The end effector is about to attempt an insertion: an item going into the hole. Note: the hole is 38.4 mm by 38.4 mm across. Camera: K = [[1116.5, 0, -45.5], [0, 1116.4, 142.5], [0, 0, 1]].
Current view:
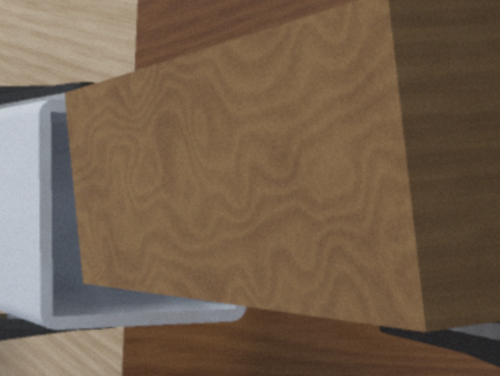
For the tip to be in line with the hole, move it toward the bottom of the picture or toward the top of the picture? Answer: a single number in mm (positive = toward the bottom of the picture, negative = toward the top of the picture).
6.3
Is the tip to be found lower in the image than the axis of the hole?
No
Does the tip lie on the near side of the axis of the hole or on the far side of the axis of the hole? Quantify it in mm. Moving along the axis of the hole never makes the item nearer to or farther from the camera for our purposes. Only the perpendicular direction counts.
1.6 mm to the near side
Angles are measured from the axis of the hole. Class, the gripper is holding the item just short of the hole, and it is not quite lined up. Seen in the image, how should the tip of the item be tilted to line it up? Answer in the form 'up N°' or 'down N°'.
up 2°
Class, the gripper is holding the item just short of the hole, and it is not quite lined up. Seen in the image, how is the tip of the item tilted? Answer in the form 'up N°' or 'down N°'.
down 2°
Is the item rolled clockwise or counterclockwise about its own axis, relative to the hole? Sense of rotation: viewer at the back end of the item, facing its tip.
Counterclockwise
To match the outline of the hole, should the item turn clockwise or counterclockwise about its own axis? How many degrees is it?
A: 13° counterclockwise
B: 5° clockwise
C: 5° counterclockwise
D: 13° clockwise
B
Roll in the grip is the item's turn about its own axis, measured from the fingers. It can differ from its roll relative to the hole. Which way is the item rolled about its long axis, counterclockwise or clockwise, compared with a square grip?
Counterclockwise
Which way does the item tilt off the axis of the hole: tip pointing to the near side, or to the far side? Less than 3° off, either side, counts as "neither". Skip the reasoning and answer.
neither
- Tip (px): [161, 179]
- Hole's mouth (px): [145, 212]
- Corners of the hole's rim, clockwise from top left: [50, 111], [232, 113], [235, 308], [52, 316]
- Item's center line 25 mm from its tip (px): [228, 173]
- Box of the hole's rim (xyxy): [50, 111, 235, 316]
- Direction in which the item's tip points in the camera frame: [-0.26, 0.07, 0.96]
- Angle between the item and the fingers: 4°
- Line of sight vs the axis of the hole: 26°
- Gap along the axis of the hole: 9.5 mm
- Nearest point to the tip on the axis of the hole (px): [167, 214]
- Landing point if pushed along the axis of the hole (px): [138, 179]
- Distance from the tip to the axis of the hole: 6.5 mm
